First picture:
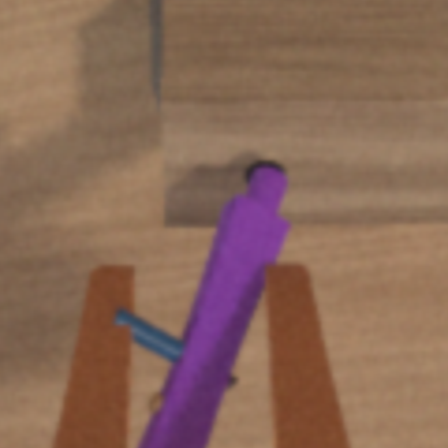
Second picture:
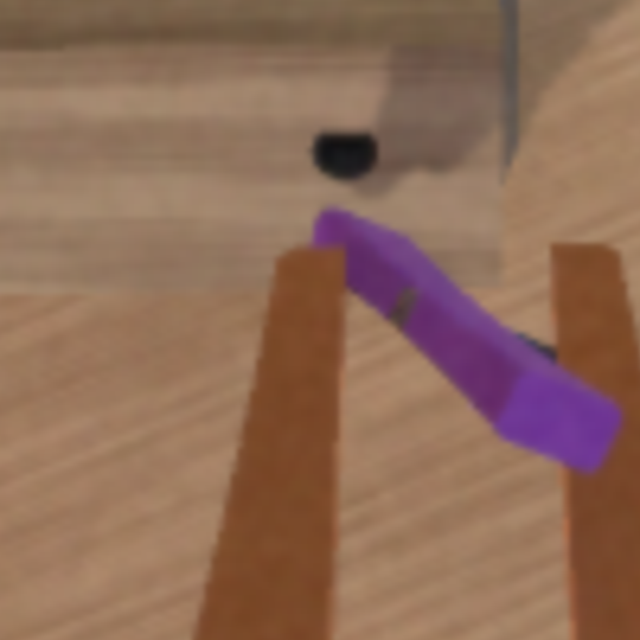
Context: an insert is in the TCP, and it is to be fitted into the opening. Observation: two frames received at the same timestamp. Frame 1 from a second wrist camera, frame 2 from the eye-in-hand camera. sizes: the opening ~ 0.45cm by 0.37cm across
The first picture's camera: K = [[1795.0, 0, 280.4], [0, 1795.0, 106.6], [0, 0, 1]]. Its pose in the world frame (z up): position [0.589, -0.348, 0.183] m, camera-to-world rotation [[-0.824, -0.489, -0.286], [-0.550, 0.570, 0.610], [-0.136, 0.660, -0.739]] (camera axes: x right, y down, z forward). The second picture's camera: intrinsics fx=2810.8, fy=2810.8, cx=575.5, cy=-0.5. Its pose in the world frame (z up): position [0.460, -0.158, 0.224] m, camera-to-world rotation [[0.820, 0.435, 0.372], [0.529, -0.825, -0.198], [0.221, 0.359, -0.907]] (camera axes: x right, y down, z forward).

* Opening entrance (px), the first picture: [265, 175]
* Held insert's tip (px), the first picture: [271, 177]
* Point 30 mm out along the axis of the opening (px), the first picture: [275, 379]
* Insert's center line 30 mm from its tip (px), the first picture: [186, 409]
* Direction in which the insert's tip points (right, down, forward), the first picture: [0.28, -0.76, 0.58]
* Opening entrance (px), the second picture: [344, 151]
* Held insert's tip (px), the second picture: [338, 230]
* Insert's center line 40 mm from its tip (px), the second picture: [527, 394]
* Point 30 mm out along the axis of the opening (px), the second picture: [330, 347]
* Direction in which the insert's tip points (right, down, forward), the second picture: [-0.36, -0.17, 0.92]
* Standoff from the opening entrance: 4.6 mm
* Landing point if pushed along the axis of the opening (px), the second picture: [340, 202]
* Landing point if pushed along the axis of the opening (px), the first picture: [269, 149]
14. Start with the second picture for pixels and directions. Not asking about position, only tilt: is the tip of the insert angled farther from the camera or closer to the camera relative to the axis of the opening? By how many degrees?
Farther, 12.6°
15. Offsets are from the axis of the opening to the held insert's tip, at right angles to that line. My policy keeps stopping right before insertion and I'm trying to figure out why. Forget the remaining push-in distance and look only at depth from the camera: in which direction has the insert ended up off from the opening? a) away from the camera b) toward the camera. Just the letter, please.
a
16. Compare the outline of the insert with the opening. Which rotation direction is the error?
Clockwise
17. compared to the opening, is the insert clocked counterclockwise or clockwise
clockwise
